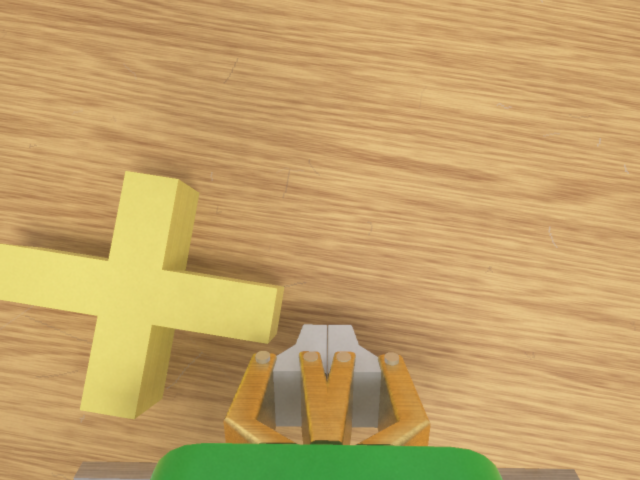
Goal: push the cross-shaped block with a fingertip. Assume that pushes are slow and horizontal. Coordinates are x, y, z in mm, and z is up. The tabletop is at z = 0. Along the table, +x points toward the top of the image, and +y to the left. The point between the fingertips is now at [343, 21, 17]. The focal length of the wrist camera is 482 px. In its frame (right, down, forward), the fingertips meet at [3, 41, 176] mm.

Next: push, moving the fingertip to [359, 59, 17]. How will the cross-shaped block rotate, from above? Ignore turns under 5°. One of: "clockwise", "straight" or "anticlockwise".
straight

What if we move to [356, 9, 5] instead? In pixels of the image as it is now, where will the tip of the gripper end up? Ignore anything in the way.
[357, 314]
